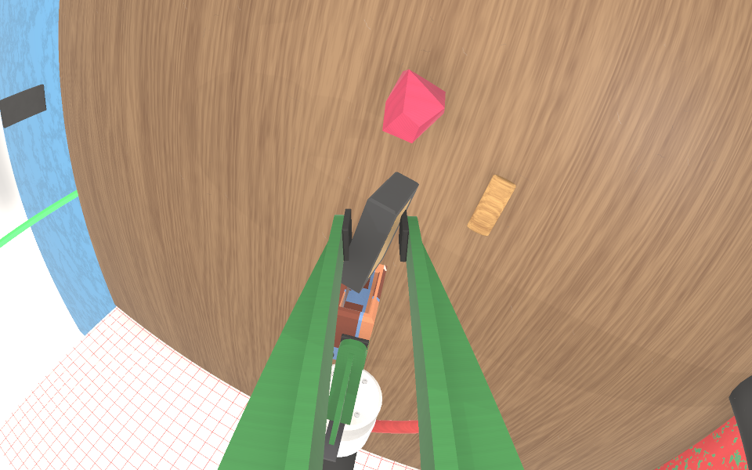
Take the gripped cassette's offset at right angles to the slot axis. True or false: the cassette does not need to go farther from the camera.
False

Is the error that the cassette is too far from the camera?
No

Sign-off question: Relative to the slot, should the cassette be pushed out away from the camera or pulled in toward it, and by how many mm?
Out away from the camera, 17.3 mm

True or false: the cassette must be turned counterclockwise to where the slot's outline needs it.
True

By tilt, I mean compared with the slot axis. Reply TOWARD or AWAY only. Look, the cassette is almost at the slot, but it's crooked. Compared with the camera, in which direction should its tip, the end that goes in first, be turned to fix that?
TOWARD

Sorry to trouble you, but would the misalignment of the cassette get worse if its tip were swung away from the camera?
Yes

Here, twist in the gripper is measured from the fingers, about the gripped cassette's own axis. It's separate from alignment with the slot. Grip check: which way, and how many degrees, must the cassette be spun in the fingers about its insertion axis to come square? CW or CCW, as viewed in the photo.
CCW 23.8°

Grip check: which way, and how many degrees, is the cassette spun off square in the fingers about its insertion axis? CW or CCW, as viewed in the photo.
CW 23.8°

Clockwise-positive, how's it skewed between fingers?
+23.8°

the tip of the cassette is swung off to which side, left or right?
left

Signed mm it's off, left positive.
1.6 mm

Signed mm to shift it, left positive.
-1.6 mm
